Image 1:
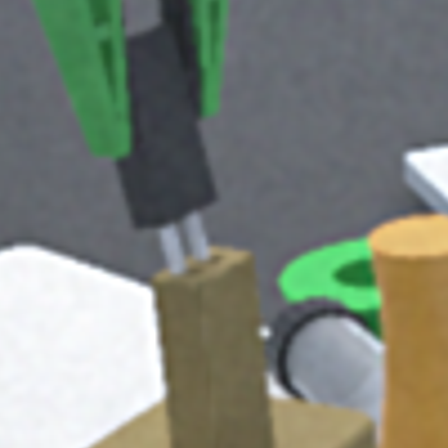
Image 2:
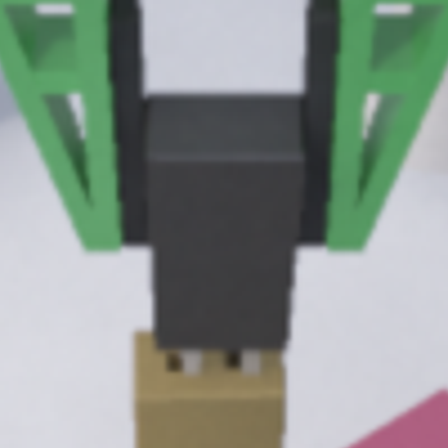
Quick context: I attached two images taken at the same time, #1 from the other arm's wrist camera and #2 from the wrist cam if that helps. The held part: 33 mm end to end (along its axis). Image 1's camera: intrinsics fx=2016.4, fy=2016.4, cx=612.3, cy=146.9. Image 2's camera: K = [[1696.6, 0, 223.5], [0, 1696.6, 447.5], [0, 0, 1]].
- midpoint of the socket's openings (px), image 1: [202, 265]
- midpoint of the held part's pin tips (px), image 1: [190, 264]
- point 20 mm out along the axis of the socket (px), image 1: [186, 127]
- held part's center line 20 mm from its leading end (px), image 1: [152, 126]
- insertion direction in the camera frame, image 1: [0.05, 0.95, 0.31]
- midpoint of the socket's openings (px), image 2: [208, 359]
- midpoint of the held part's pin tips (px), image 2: [220, 366]
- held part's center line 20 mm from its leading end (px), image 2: [223, 232]
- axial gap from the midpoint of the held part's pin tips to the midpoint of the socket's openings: 0.3 mm
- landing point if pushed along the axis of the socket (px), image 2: [220, 368]
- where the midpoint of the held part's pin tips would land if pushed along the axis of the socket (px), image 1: [190, 266]

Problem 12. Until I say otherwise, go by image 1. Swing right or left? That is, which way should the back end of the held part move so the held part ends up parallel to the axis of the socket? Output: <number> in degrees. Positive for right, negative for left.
8

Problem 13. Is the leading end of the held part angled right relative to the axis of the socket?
yes

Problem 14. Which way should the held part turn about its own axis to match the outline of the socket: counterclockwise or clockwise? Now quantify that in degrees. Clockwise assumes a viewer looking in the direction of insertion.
counterclockwise, 2°

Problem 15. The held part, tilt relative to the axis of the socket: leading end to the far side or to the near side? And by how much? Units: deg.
near side, 6°

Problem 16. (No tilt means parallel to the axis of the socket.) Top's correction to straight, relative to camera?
6° toward the camera.

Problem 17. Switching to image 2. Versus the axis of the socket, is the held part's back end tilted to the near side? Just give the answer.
yes

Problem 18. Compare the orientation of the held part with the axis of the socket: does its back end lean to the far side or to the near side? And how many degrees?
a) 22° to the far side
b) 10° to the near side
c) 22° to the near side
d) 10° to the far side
b
